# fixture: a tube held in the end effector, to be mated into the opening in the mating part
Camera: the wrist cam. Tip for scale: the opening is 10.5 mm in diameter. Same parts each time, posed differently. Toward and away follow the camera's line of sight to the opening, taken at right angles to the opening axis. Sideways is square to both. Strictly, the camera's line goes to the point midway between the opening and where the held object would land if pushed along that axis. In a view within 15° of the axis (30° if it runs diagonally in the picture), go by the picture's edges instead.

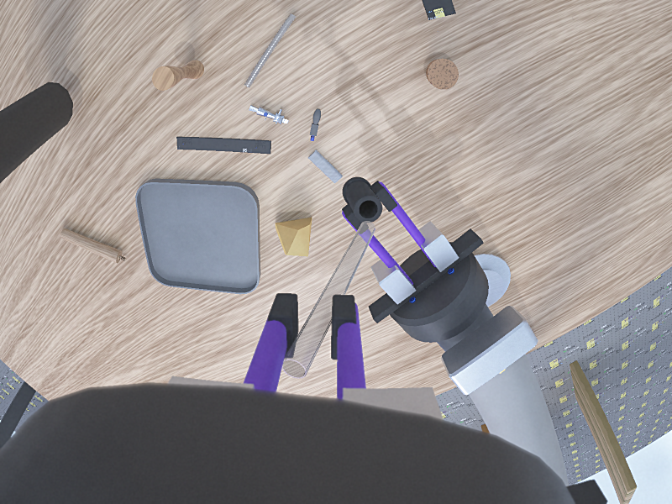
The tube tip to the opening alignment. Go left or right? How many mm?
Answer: Right, 5.0 mm

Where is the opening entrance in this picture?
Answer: (368, 209)

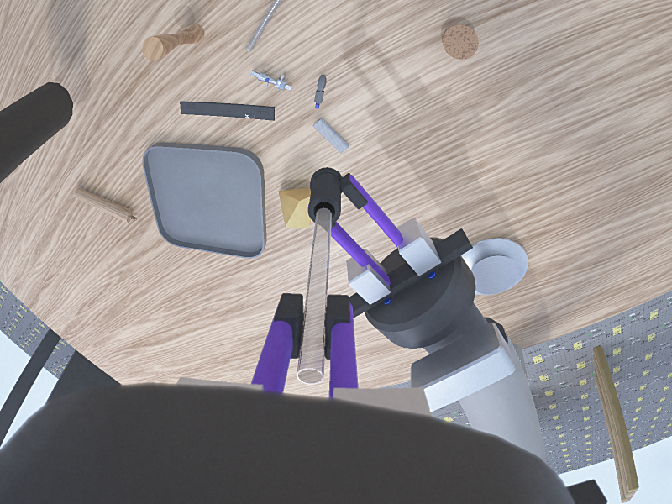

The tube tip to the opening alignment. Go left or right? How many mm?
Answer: 0.0 mm

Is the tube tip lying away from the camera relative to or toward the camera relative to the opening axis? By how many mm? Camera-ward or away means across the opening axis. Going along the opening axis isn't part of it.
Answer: 0.0 mm

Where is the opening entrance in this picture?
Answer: (324, 211)

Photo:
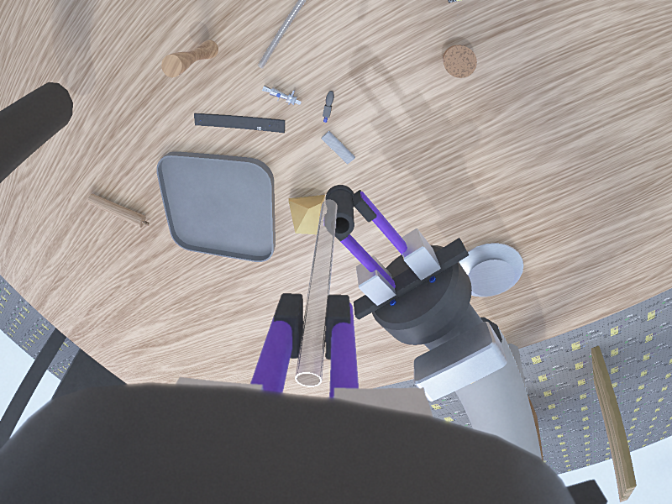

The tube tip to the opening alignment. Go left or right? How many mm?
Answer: Right, 5.8 mm

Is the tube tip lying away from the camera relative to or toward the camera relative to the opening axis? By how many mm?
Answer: Toward, 23.6 mm

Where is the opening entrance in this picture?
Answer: (340, 225)

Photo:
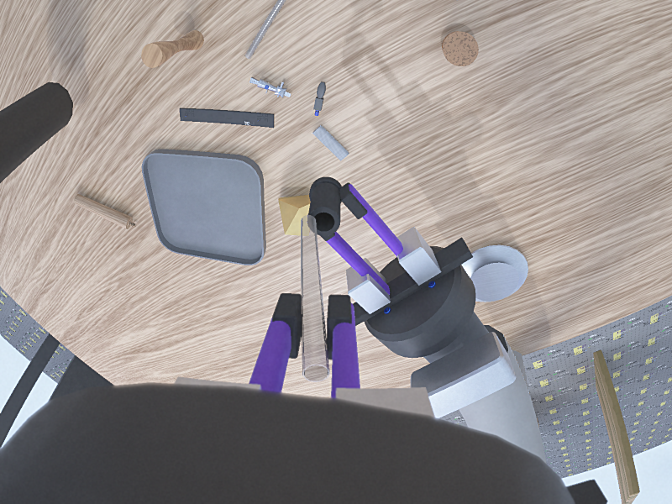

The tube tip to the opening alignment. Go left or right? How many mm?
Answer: Right, 7.4 mm

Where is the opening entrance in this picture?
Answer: (323, 222)

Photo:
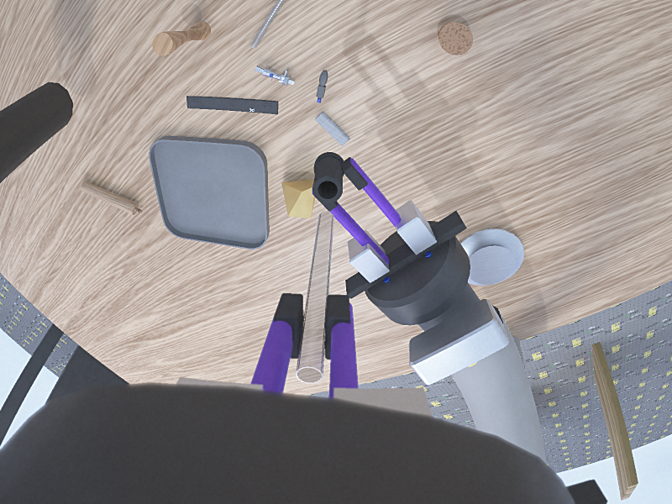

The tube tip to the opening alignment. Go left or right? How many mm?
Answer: Left, 0.5 mm

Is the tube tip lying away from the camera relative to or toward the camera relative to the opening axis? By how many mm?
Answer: Away, 4.4 mm

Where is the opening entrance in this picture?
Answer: (327, 190)
